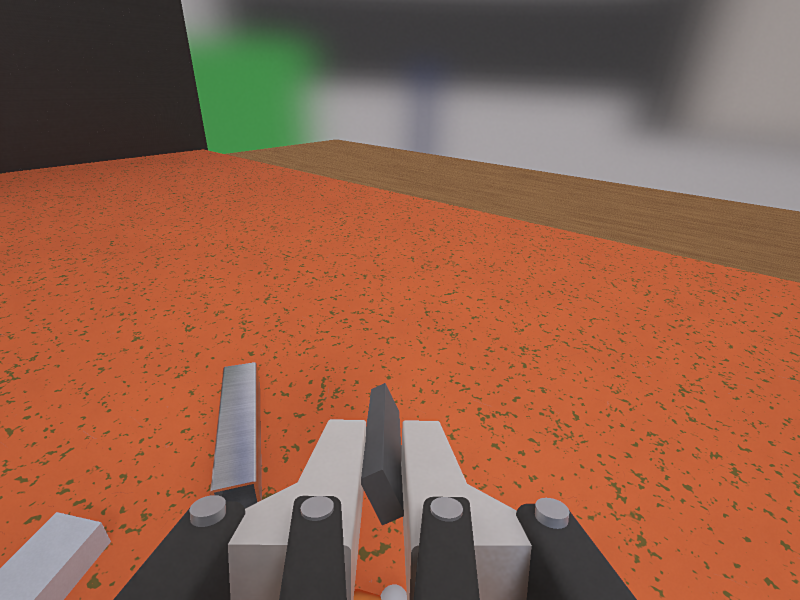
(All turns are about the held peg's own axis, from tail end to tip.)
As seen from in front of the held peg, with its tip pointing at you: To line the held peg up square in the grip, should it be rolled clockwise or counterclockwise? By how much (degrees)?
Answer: 26° counterclockwise
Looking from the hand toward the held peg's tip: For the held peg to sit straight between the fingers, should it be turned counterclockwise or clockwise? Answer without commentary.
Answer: Clockwise
